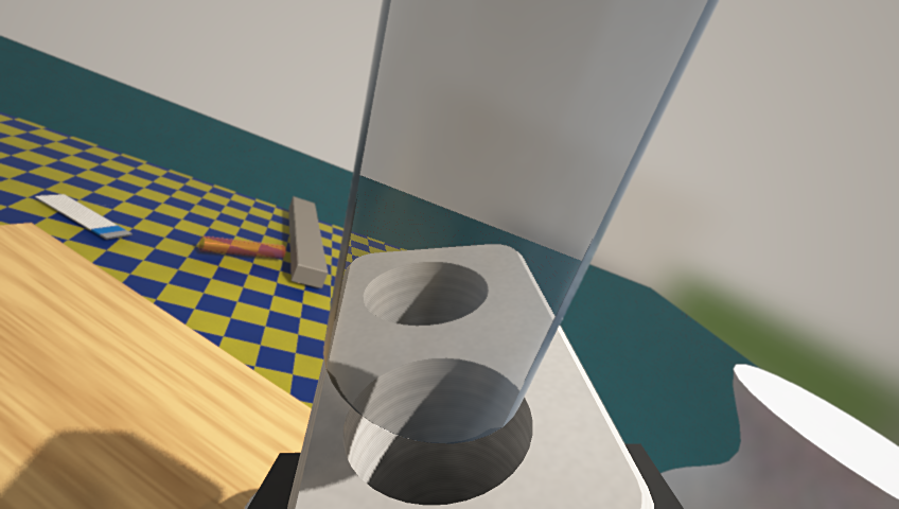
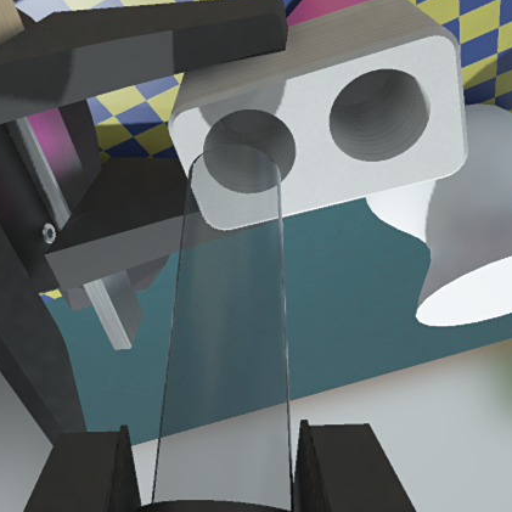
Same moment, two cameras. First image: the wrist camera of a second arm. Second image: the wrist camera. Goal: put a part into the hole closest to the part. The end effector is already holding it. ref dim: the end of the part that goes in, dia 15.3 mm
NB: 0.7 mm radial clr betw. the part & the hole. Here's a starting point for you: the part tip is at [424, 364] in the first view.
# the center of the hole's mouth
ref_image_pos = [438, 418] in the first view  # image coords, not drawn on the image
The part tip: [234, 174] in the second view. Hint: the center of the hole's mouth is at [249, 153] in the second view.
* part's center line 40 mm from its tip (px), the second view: [225, 416]
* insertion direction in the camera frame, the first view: [0.04, 0.90, 0.44]
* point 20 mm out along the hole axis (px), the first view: [423, 206]
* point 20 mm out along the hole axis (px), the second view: [249, 212]
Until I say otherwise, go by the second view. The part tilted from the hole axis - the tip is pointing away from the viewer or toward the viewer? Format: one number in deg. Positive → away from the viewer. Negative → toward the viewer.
-18
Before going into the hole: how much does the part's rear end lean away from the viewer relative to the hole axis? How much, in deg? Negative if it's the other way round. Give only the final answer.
18
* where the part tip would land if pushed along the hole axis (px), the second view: [235, 153]
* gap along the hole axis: 8 mm
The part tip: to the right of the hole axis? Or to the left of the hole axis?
left
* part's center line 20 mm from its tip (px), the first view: [507, 105]
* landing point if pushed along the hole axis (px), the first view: [430, 440]
